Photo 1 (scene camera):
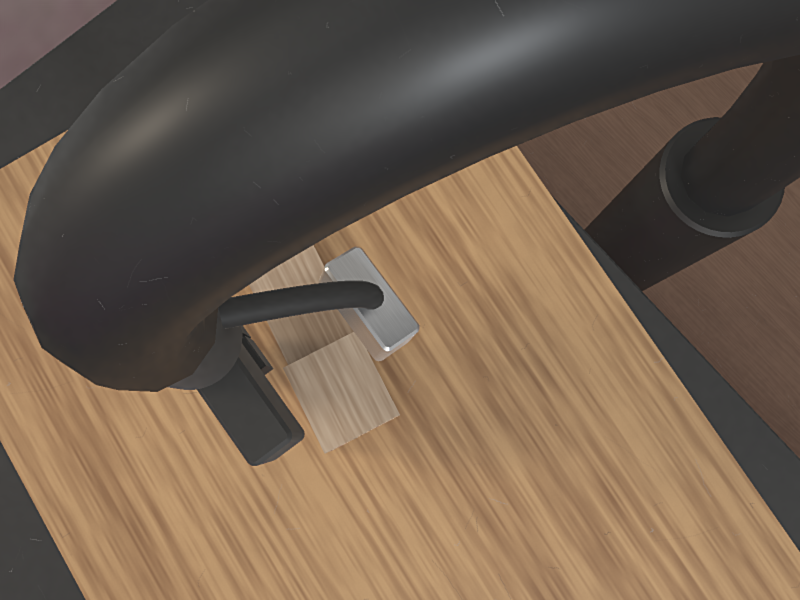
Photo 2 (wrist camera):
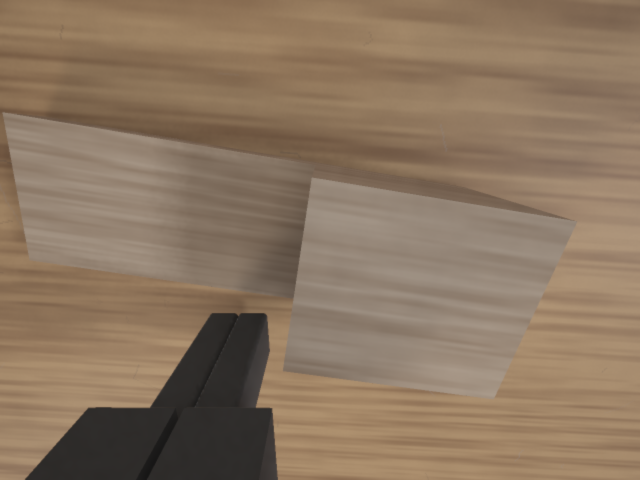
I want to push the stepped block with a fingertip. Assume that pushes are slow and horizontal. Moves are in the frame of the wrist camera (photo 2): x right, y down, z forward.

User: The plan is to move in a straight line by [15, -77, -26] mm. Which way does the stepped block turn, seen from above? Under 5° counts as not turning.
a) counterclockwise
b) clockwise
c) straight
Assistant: b

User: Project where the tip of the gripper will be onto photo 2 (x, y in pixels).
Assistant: [263, 136]
